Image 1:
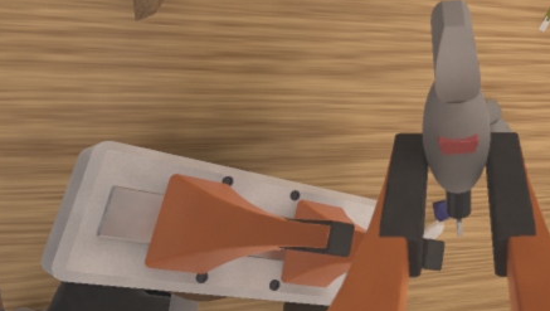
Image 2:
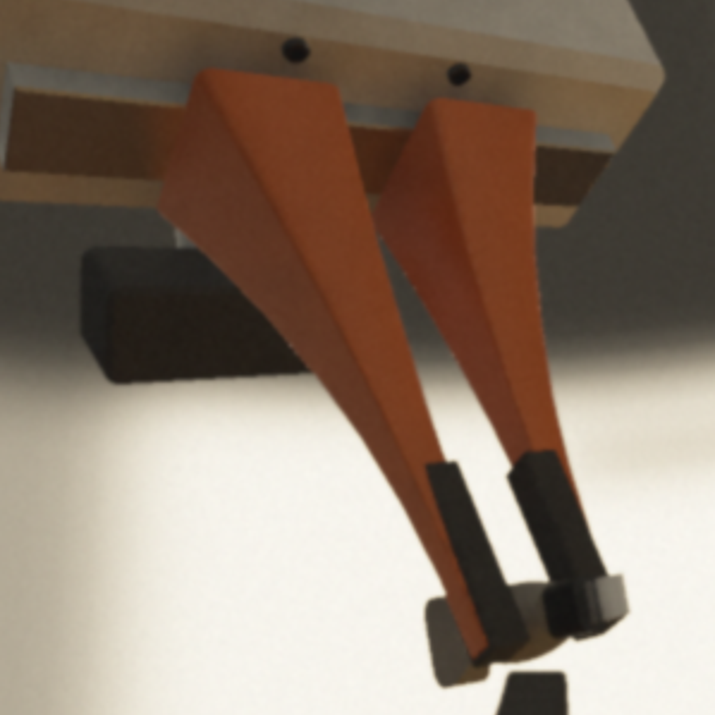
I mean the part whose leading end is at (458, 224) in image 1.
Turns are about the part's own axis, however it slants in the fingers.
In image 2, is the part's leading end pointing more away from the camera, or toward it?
Toward
